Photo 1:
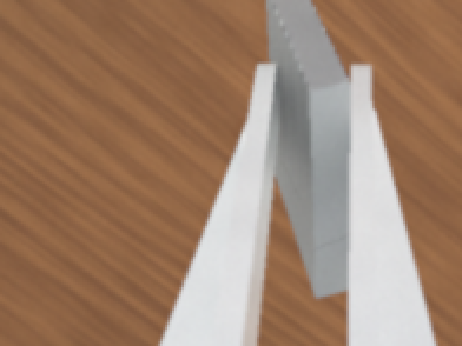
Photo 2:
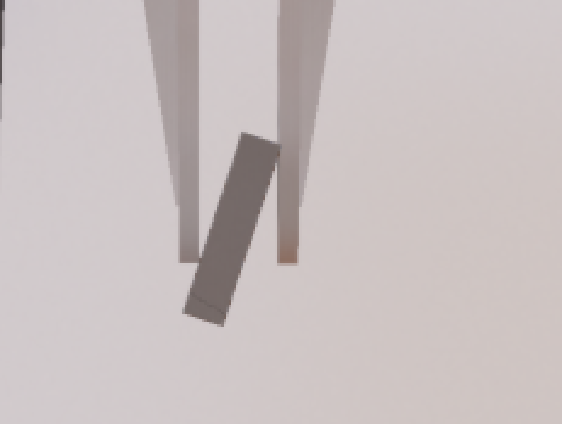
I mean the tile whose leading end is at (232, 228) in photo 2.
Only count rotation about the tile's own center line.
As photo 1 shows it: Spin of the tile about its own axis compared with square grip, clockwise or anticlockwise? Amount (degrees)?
18° anticlockwise
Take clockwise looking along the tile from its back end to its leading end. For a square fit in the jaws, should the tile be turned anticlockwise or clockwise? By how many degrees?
18° clockwise
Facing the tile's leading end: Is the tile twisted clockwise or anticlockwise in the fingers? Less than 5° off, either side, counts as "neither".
Clockwise
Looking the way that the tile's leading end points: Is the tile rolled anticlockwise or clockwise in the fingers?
Anticlockwise
